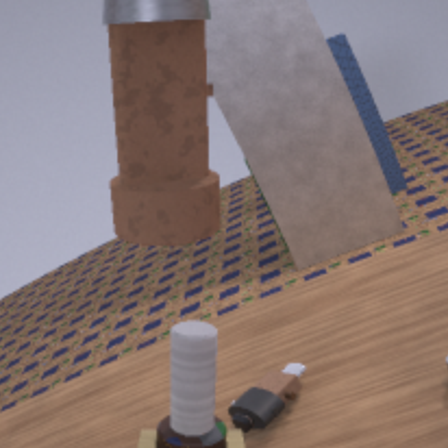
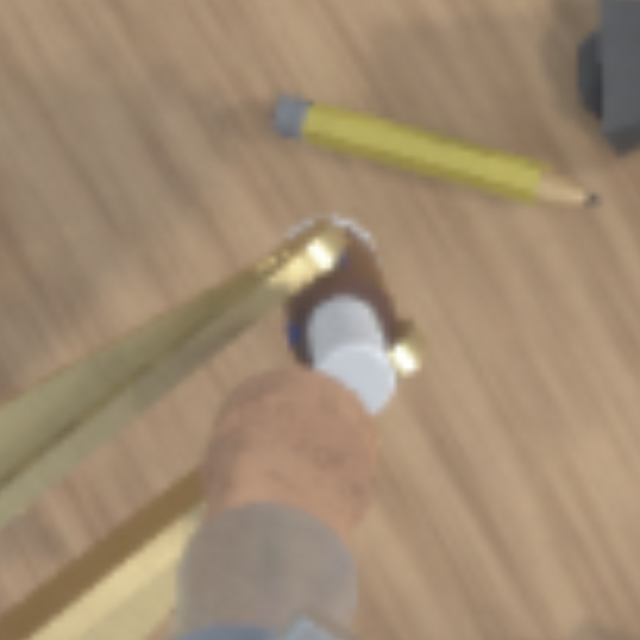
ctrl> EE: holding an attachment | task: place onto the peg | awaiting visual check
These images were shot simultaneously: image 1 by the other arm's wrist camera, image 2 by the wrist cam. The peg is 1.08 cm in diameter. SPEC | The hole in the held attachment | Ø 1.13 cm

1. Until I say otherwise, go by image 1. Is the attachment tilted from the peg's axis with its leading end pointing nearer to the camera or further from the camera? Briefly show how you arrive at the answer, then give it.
If it were straight, the attachment would be seen about 77° from end-on
It's seen about 71° from end-on
Its rear end leans 77 - 71 = 6° nearer to the camera, so its leading end points further from the camera
Answer: Further
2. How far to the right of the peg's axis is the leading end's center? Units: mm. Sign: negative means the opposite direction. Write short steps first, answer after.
Leading end at (167, 228), peg at (194, 328)
Gap along the axis ≈ 25.0 mm
Pushed straight on, it lands at (167, 341)
Its miss has a component of 26.7 px to the left
Scale that way ≈ 4.52 px/mm
Offset = 26.7 / 4.52 = 5.9 mm
Answer: -5.9
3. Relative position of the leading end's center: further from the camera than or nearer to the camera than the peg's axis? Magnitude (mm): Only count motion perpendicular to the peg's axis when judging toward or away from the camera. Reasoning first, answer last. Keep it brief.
Image 1: leading end at (167, 228), peg at (194, 328)
Image 2: leading end at (294, 444), peg at (356, 382)
Let g be the gap along the axis, d the offset away from image 1's camera, and s the offset to the right in image 1
s ≈ -5.9 mm
In image 1 it looks 20.3 mm out along the axis: 0.93 g + 0.37 d + 0.01 s = 20.3
In image 2 it looks -9.5 mm across the axis (right is positive): 0.91 d + 0.41 s = -9.5
Solving: g = 25.0 mm, d = -7.8 mm
Answer: Nearer, 7.8 mm
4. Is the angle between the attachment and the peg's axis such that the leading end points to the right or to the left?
Right
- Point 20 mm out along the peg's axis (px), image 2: (368, 429)
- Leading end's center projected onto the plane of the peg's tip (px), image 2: (286, 384)
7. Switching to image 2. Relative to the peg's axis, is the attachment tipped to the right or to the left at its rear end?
Left
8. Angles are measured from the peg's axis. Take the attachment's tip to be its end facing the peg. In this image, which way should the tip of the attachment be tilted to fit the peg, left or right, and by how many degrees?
Left, 7 degrees
